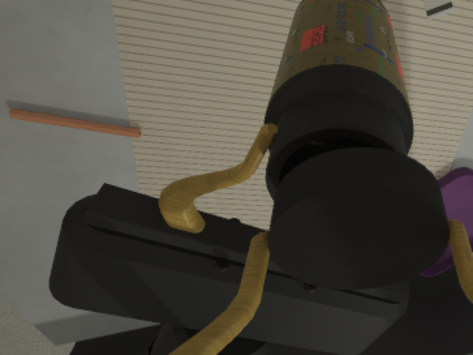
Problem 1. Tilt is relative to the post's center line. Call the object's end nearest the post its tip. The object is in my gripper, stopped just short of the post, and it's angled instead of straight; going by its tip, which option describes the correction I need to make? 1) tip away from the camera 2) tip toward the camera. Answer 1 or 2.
1
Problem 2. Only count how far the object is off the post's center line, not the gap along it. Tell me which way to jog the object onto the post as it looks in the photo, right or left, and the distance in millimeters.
Left, 6 millimeters
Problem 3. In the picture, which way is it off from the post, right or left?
right
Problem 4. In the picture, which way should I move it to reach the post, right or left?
left
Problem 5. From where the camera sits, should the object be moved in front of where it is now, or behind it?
in front
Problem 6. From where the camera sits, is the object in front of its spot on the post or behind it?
behind
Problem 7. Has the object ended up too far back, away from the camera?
Yes
